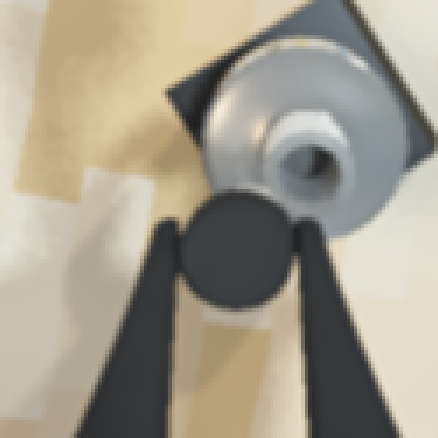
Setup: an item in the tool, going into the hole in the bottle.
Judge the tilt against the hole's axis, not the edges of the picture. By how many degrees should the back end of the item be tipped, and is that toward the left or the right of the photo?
3°, toward the right.
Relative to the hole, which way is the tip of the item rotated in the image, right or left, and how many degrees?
Right, 3 degrees
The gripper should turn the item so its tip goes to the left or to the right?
So the tip goes to the left.
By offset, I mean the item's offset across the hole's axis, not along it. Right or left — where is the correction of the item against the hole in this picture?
Right
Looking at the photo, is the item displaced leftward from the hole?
Yes
